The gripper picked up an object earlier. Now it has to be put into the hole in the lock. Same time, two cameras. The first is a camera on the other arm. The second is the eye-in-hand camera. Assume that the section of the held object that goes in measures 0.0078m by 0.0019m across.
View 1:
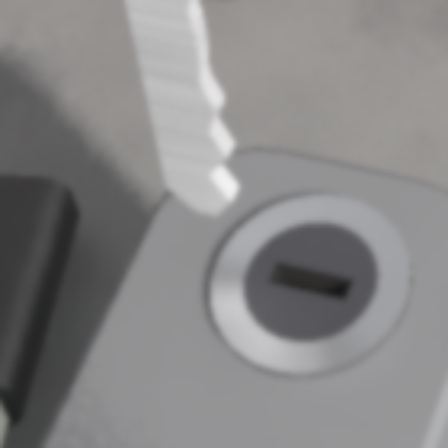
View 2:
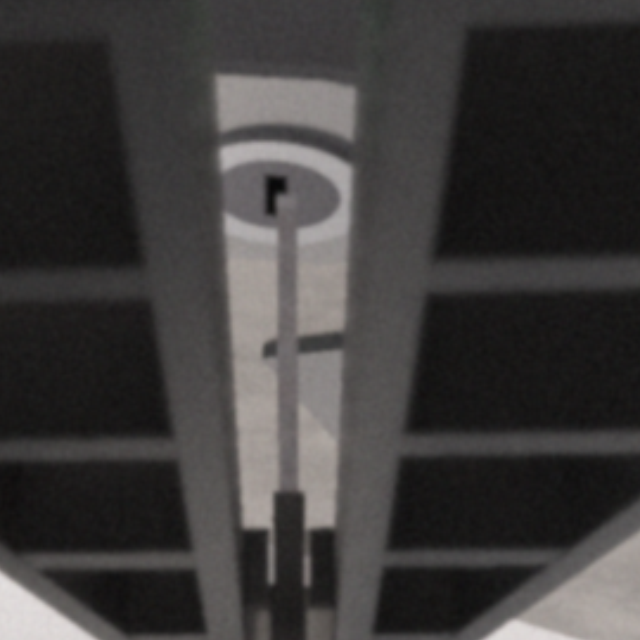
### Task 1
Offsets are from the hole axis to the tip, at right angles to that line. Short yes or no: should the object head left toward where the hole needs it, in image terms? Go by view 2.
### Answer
Yes
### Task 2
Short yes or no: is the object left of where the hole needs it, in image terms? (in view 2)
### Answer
No
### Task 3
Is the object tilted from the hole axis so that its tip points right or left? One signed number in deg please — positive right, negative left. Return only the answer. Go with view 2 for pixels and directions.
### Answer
-6
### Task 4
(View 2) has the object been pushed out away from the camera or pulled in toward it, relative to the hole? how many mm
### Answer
pulled in toward the camera, 10.7 mm
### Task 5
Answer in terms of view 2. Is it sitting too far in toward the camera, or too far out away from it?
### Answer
Too far in toward the camera
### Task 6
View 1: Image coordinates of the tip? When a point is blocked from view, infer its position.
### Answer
(210, 206)
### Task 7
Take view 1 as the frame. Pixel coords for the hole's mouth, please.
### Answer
(310, 281)
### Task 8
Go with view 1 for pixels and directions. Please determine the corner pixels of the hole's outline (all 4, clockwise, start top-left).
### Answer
(276, 261), (353, 279), (345, 300), (267, 282)
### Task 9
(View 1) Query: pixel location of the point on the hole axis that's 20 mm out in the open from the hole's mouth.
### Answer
(283, 173)
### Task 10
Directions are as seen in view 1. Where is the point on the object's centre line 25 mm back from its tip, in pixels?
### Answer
(176, 40)
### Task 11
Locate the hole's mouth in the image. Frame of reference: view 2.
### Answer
(276, 195)
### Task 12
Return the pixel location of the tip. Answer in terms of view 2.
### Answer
(286, 202)
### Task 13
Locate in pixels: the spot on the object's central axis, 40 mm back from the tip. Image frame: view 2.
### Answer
(289, 578)
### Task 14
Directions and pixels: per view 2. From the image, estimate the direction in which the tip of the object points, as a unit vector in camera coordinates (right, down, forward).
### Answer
[0.02, -0.95, 0.33]
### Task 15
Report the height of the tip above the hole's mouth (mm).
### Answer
7.0 mm
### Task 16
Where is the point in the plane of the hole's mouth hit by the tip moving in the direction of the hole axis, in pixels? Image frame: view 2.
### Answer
(293, 141)
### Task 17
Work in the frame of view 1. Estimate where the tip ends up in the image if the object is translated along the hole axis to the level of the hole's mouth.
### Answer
(221, 242)
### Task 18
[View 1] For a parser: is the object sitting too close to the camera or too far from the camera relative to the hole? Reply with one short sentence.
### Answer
It is too far from the camera.
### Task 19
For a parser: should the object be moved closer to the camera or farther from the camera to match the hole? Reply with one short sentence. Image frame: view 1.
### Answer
It should be moved closer to the camera.
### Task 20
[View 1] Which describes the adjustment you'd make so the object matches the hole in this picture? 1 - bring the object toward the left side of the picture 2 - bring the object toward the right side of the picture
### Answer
2
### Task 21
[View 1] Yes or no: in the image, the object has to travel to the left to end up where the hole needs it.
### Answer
No
